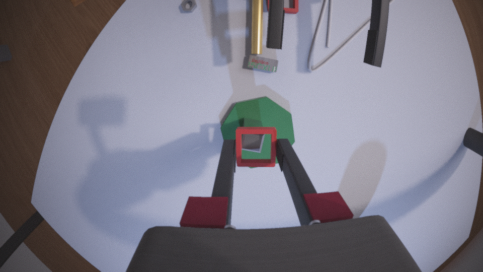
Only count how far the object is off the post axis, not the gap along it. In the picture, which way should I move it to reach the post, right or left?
left

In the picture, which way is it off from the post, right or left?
right

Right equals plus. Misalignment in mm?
3.0 mm

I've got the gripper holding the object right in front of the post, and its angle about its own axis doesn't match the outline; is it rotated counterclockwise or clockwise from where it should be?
It's rotated 12° counterclockwise from where it should be.

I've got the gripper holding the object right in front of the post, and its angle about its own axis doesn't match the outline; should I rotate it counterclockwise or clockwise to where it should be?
Rotate it 12° clockwise.
